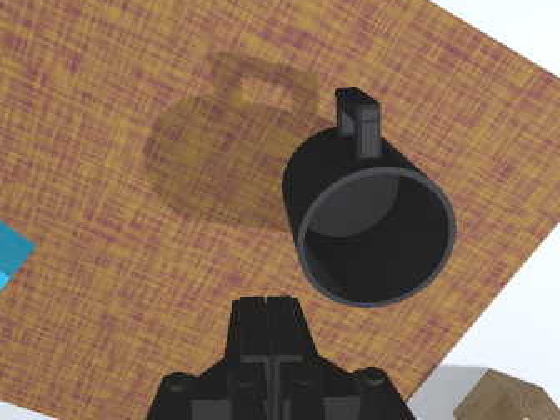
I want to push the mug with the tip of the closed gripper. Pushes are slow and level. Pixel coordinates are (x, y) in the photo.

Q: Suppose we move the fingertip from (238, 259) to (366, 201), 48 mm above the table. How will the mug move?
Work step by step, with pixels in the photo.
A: In the photo, it goes mostly right.
The center of mass is at (353, 196). Projected to the push's height, it's at (358, 204).
The push's line passes through the center of mass.
Pushing right, through the center of mass, slides it with almost no turn.
Answer: It slides along with almost no turn.
